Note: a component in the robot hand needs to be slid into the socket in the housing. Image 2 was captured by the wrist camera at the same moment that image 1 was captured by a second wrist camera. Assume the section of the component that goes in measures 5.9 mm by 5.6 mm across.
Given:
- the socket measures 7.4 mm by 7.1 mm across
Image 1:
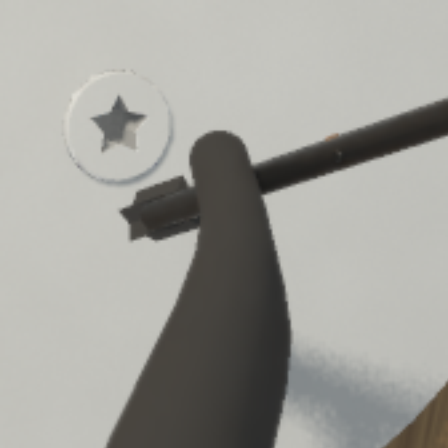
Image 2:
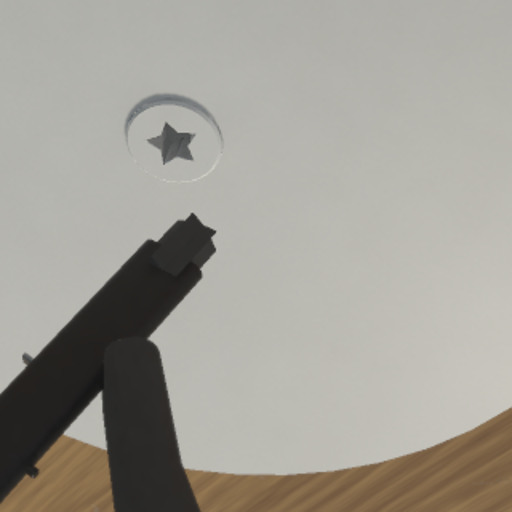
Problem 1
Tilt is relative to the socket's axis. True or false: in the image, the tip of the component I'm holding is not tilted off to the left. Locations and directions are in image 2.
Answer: True
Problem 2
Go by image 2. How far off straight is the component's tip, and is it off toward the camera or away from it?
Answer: 18°, toward the camera
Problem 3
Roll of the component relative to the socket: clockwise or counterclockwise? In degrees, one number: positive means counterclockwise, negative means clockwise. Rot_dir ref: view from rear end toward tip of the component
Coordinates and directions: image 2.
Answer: -3
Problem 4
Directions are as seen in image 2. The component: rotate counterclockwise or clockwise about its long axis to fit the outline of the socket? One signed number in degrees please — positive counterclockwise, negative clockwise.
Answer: +3
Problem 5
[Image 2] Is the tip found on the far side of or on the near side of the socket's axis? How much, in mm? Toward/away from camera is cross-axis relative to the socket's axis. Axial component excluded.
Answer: 6.9 mm to the near side
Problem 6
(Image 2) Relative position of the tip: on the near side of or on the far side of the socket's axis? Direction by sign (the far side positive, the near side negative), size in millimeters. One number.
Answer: -6.9
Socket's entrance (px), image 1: [119, 126]
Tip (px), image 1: [139, 219]
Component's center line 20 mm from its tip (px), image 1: [258, 179]
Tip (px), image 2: [199, 231]
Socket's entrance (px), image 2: [172, 144]
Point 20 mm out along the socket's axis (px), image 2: [140, 227]
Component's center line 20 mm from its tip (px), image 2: [95, 343]
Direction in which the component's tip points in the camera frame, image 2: [0.66, -0.60, 0.44]
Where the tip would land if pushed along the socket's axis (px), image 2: [233, 121]
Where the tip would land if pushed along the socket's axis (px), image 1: [71, 189]
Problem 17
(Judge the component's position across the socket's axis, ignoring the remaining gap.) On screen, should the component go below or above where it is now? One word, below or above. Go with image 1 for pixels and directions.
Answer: above
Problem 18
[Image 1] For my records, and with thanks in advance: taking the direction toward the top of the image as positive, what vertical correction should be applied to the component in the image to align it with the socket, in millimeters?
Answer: +9.3 mm
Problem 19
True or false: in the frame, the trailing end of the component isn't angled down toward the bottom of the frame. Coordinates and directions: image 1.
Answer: True
